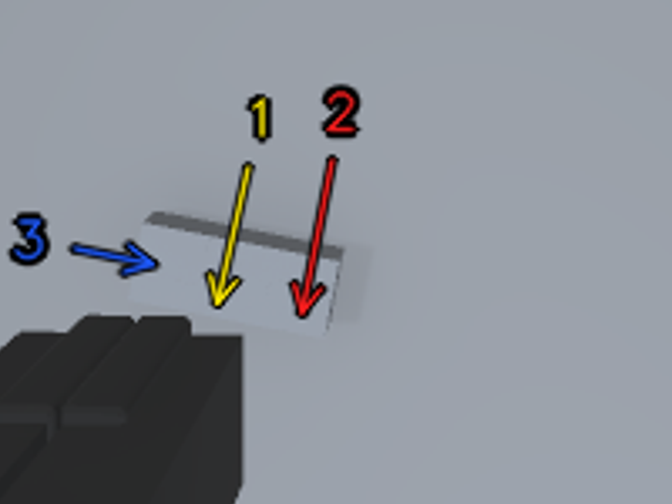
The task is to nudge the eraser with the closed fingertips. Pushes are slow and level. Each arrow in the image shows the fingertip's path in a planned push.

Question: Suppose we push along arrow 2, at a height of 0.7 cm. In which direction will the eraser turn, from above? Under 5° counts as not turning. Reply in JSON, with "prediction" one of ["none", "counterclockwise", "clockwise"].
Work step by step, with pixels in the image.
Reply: The push goes from (332, 159) to (302, 312).
In the image, it goes mostly down.
The center of mass is at (238, 273).
The push's line passes right of the center of mass.
Pushing down, right of the center of mass, turns it clockwise.
Answer: {"prediction": "clockwise"}
